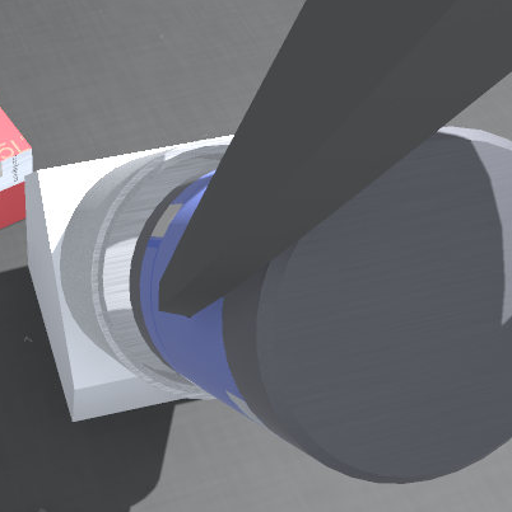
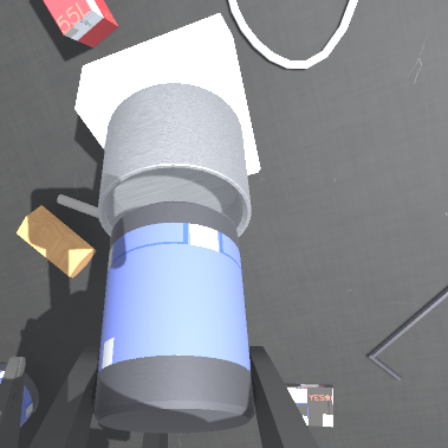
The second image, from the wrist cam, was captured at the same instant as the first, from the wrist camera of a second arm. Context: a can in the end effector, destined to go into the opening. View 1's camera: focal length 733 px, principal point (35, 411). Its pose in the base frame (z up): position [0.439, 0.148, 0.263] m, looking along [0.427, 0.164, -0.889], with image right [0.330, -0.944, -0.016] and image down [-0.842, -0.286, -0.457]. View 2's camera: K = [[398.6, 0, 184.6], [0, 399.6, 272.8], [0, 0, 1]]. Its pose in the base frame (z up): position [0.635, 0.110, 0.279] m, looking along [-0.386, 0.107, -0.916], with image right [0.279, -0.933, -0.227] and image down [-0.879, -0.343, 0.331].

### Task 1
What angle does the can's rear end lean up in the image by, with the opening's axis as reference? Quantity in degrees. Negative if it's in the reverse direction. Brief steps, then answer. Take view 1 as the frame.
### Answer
Leading end at (233, 278)
50 mm back along its center line: (328, 297)
If it were straight, that would be at (328, 297)
The difference has a component of 0.0 px up in the image
At about 4.9 px/mm, that's 0.0 / 4.9 = 0.0 mm
Its rear end leans asin(0.0 / 50) = 0° that way
Answer: 0
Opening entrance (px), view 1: (217, 274)
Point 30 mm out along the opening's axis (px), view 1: (263, 283)
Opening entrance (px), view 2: (174, 219)
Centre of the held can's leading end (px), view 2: (174, 239)
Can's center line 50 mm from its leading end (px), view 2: (174, 338)
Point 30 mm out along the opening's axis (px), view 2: (174, 272)
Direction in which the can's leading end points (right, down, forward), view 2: [-0.01, -0.87, 0.49]
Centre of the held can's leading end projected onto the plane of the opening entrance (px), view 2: (174, 219)
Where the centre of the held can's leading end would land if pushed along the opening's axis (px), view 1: (217, 275)
